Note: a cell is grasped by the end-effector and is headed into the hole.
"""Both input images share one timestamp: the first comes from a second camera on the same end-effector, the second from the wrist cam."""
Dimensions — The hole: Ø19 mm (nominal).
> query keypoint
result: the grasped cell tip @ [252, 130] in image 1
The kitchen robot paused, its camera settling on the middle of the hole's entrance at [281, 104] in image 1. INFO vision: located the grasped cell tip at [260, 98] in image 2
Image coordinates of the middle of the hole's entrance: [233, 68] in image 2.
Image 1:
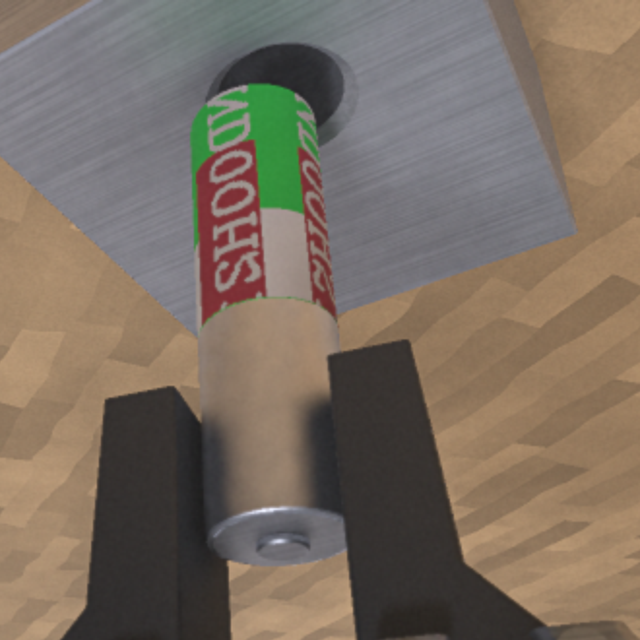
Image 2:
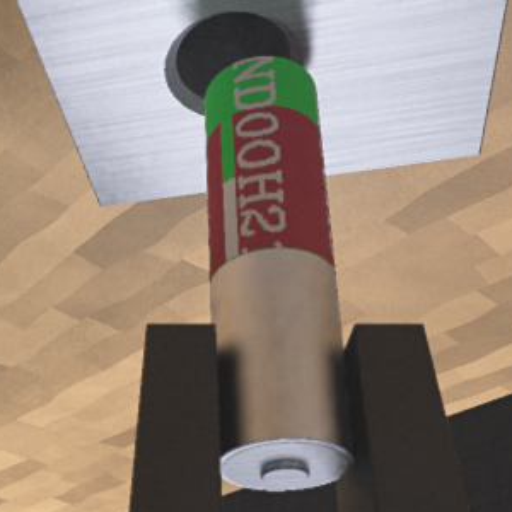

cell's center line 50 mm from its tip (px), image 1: [274, 429]
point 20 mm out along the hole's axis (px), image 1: [290, 209]
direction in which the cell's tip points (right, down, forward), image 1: [0.00, -0.90, 0.44]
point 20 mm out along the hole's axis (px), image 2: [238, 162]
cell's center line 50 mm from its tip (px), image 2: [277, 367]
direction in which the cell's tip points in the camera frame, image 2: [0.00, -0.90, 0.43]
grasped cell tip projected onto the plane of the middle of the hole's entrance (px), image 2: [258, 76]
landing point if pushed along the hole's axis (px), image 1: [250, 105]
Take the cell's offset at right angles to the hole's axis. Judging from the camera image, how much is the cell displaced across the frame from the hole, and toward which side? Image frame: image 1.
5 mm toward the left
